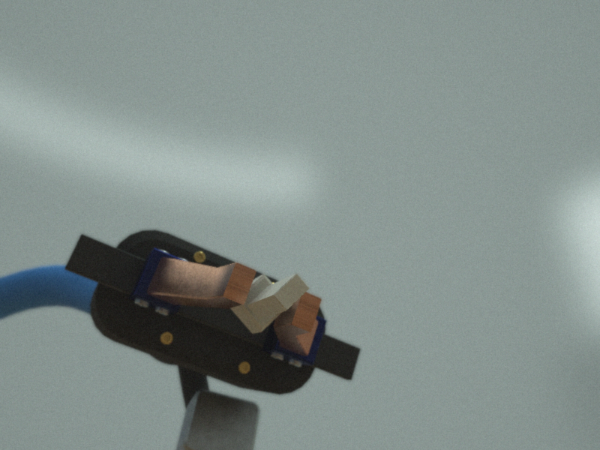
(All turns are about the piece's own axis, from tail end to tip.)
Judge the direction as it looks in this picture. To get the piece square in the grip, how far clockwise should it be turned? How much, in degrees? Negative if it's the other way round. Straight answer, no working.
-27
